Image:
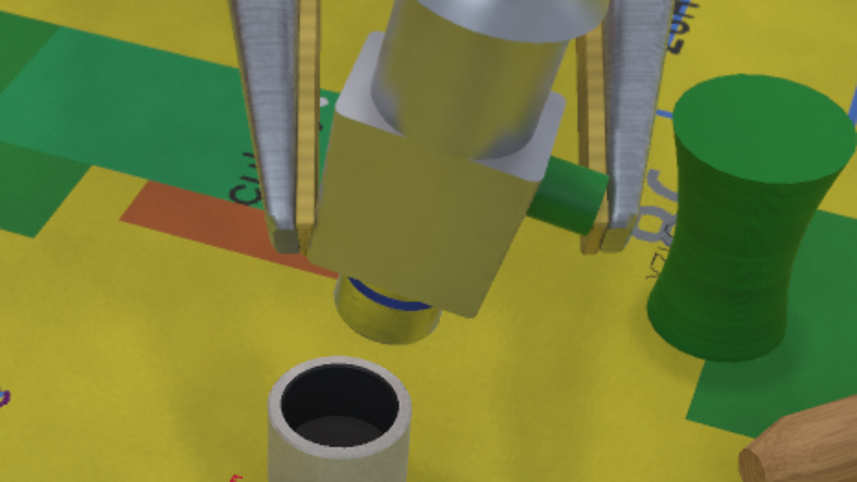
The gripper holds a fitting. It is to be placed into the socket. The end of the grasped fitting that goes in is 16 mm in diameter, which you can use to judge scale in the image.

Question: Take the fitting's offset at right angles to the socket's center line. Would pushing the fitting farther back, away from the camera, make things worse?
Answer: Yes

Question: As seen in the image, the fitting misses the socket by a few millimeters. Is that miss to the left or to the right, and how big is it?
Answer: To the right, 6.2 mm

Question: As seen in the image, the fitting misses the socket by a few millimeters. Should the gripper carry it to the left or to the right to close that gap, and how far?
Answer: To the left, 6.2 mm

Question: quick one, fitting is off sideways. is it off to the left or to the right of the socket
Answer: to the right

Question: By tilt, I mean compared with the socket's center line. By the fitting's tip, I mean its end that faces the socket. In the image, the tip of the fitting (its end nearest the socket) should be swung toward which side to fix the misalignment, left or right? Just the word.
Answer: right

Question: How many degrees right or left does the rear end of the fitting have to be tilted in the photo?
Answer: 11° left.
